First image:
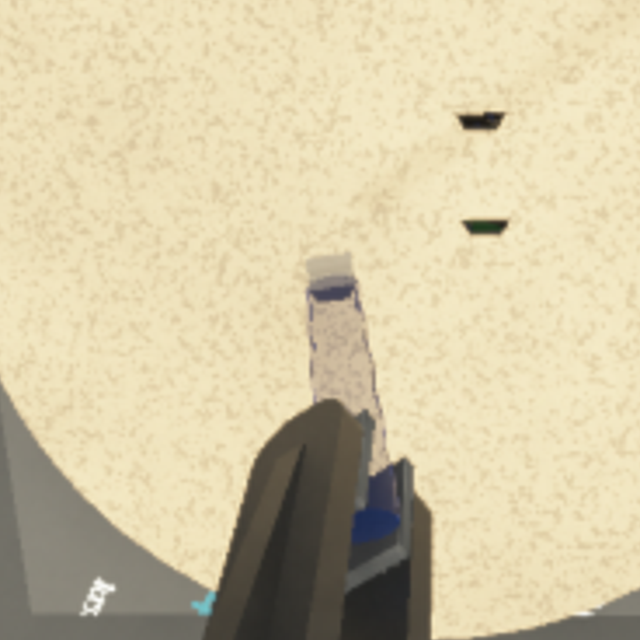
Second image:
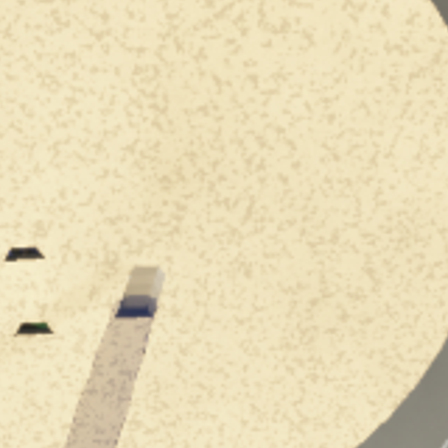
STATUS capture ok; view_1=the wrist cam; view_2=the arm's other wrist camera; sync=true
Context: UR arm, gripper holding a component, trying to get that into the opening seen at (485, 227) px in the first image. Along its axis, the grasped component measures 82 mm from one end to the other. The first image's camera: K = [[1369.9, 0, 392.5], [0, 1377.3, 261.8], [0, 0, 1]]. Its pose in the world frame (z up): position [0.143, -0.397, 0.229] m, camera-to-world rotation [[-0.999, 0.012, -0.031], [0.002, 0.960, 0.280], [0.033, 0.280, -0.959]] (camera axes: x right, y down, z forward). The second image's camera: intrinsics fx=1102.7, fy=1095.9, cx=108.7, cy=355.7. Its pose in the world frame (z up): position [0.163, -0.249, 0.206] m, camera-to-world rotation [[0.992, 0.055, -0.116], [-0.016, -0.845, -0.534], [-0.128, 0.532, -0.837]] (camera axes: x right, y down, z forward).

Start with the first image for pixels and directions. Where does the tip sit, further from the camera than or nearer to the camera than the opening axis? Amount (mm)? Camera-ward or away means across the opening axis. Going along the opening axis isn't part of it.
9.5 mm further
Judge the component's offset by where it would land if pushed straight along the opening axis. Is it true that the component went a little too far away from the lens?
Yes
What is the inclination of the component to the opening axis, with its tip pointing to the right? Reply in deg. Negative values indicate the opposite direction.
-10
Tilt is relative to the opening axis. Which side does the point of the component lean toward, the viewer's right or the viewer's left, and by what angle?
The viewer's left, 10°
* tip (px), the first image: [329, 261]
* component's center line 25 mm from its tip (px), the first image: [335, 317]
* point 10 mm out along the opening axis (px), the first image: [482, 245]
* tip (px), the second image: [147, 270]
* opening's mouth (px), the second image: [23, 253]
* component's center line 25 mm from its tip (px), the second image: [124, 341]
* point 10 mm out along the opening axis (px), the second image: [21, 278]
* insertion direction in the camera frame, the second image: [-0.01, -0.53, 0.85]
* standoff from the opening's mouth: 12.3 mm
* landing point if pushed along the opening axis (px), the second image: [144, 239]
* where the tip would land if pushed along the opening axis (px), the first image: [341, 238]
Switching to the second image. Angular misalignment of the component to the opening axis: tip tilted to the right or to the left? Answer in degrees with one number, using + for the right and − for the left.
11
